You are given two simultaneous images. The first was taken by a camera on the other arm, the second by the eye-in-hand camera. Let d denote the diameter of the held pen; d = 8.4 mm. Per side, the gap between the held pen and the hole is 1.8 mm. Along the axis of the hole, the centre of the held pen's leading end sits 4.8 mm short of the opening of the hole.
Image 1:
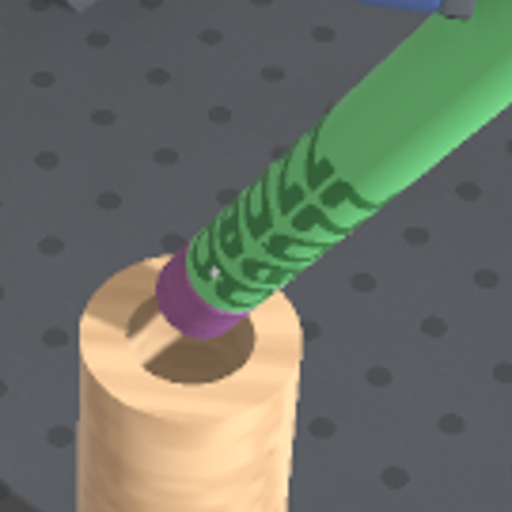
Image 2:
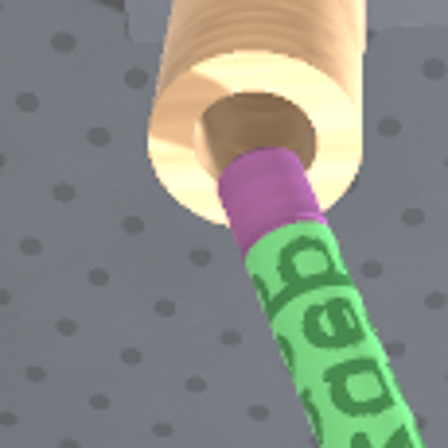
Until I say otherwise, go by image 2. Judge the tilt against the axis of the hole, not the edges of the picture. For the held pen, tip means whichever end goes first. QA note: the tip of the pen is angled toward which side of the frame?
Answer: Left

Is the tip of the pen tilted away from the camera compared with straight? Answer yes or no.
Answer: no

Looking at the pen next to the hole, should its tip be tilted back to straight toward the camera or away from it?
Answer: Its tip should be tilted back away from the camera.
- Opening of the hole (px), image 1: [190, 335]
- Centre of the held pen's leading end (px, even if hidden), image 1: [195, 297]
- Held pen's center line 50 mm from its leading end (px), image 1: [416, 106]
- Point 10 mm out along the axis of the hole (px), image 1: [194, 261]
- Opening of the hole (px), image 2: [255, 143]
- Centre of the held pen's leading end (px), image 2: [254, 168]
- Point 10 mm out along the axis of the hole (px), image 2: [249, 203]
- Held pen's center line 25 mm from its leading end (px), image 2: [348, 390]
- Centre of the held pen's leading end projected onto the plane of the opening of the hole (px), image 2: [257, 140]
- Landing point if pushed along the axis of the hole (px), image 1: [193, 332]

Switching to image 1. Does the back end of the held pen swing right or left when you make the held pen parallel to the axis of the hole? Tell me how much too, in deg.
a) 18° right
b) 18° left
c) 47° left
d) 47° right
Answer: b

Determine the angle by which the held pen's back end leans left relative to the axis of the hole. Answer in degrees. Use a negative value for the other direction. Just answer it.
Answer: -18

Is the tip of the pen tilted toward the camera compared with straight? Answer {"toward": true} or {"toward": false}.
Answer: {"toward": false}

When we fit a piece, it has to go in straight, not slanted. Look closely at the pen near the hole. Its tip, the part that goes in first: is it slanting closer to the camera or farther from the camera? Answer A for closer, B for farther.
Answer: B
